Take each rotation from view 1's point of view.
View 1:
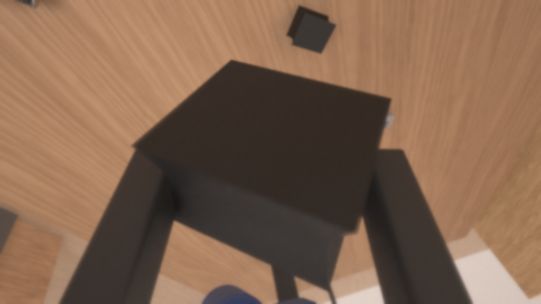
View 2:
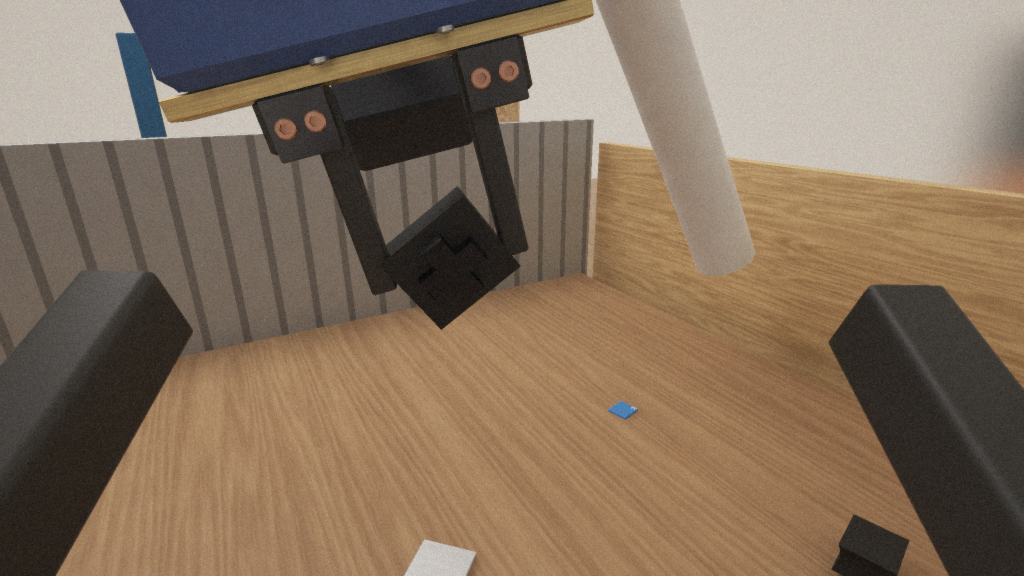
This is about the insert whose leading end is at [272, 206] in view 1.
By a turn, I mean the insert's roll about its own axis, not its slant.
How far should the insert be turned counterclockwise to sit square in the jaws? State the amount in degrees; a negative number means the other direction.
24
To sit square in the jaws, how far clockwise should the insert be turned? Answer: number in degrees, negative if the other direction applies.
-24
